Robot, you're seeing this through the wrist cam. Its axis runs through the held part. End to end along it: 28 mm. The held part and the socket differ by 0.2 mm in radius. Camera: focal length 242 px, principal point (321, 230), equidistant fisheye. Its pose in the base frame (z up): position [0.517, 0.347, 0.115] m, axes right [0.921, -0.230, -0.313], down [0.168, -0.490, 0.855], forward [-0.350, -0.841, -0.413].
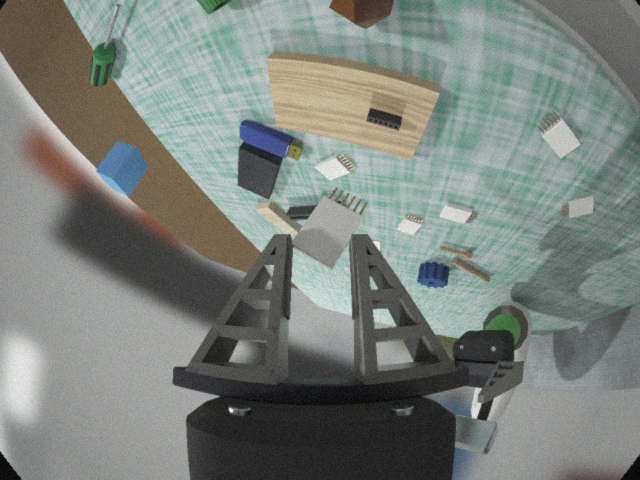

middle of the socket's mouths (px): (383, 123)
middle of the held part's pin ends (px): (351, 195)
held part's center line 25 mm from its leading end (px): (316, 249)
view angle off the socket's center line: 37 degrees
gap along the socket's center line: 46.5 mm
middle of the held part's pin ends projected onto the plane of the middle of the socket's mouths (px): (374, 122)
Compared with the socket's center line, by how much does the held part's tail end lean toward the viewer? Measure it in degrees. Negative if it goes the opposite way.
-4
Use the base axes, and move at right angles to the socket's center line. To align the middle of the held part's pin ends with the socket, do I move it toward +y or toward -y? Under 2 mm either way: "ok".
ok
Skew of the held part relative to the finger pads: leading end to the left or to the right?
right
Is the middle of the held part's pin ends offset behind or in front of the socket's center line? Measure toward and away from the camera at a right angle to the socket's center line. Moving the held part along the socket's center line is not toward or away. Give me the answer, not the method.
behind
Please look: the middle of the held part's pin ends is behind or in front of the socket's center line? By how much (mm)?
behind, 1.0 mm
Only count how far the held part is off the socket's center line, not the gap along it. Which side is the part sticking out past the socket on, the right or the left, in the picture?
left
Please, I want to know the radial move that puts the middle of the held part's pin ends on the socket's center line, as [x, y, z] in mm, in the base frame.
[4.6, -0.3, 0.0]
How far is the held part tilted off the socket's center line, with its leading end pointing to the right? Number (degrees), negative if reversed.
13
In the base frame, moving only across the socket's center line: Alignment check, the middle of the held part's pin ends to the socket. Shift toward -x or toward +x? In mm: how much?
+x, 4.6 mm
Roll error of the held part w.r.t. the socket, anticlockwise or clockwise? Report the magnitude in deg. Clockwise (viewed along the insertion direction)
anticlockwise, 1 degree
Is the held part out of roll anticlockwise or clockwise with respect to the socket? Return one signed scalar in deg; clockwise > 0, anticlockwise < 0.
-1
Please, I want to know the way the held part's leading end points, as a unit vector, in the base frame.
[0.24, 0.00, -0.97]
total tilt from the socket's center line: 14 degrees
